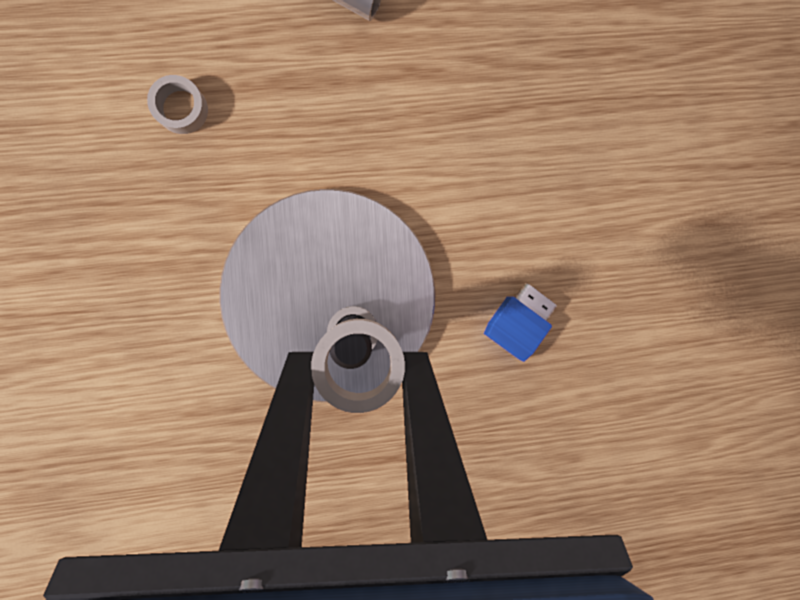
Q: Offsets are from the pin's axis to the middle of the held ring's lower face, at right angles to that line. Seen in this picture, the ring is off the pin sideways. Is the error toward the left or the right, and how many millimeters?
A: Toward the right, 3 mm

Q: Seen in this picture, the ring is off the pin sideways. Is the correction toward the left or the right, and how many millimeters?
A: Toward the left, 3 mm

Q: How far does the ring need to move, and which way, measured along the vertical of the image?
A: 1 mm toward the bottom

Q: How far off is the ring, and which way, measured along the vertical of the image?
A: 1 mm toward the top

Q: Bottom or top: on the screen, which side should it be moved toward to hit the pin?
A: bottom
